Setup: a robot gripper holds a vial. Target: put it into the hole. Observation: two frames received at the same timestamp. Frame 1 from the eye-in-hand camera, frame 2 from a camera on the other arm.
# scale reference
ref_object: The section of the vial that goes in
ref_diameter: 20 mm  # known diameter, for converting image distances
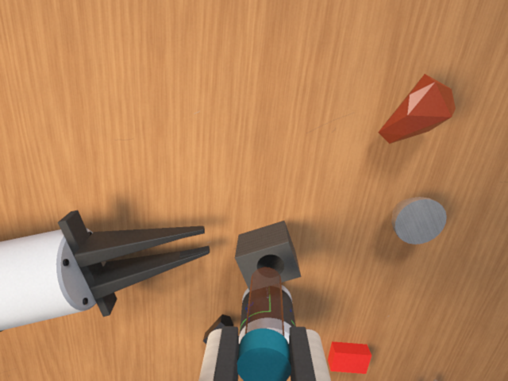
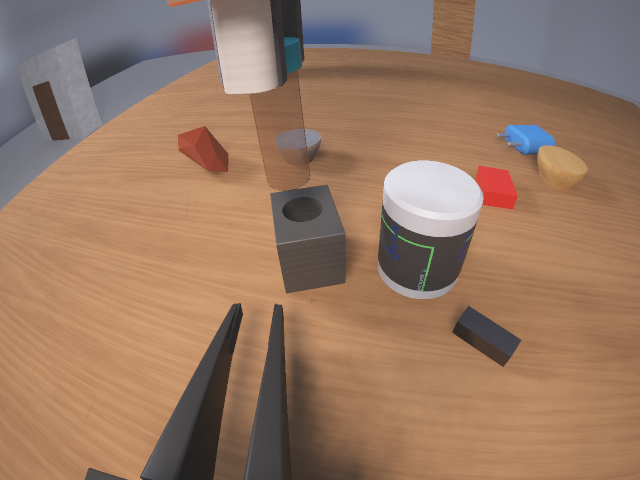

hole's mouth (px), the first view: (270, 266)
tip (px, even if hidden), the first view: (266, 279)
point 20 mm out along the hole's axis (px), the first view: (271, 284)
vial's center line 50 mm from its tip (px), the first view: (264, 343)
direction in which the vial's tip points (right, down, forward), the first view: [0.06, -0.30, 0.95]
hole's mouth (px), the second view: (302, 208)
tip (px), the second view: (289, 179)
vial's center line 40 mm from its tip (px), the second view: (275, 98)
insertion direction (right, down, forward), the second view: [0.04, 0.73, 0.68]
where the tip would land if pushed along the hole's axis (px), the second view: (293, 213)
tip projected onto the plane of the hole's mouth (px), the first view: (265, 261)

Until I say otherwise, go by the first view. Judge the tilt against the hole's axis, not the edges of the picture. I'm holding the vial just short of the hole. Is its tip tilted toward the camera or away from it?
Away from the camera.

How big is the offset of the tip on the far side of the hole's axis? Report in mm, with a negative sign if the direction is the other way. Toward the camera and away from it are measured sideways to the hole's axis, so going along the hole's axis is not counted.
-4.1

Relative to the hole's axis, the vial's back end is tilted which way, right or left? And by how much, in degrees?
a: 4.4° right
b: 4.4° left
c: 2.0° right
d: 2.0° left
d

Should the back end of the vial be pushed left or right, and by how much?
Right, 2.0°

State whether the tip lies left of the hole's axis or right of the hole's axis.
left

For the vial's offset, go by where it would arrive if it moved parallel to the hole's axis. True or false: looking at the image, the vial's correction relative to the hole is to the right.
True

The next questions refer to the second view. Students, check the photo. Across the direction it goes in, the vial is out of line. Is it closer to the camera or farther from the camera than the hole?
Closer

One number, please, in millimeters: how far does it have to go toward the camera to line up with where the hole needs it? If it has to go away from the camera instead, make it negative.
-2.5 mm
